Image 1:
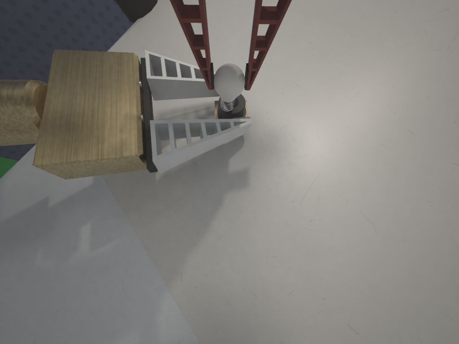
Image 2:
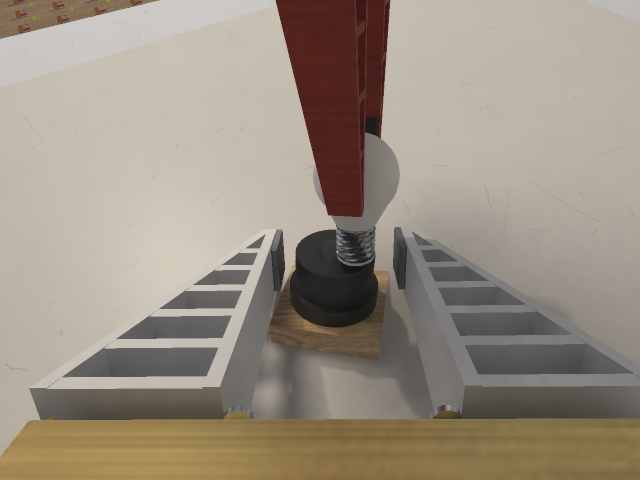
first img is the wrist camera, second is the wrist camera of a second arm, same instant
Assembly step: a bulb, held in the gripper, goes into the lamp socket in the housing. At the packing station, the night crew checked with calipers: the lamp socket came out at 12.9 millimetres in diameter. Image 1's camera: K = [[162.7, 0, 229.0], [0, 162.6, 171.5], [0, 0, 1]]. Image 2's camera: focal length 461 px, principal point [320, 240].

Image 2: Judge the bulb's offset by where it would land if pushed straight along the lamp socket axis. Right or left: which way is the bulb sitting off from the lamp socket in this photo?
right

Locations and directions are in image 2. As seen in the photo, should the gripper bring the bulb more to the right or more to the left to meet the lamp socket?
It should bring it more to the left.

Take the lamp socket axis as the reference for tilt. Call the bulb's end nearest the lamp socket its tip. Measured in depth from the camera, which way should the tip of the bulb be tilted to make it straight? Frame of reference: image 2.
Away from the camera

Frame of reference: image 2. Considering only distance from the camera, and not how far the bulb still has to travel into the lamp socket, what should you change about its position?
Move it farther from the camera

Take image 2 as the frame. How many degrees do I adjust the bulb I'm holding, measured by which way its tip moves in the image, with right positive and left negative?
-3.2°

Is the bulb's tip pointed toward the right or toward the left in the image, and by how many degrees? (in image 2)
Toward the right, 3.2°
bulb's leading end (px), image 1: [226, 106]
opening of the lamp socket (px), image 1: [232, 101]
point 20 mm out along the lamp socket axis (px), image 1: [232, 85]
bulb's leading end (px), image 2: [355, 256]
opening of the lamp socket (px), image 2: [335, 251]
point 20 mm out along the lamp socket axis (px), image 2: [337, 196]
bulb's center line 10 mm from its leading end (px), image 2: [355, 227]
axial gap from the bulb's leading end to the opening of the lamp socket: 3 mm
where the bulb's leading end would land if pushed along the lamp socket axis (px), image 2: [355, 263]
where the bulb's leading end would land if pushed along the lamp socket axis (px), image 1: [226, 108]
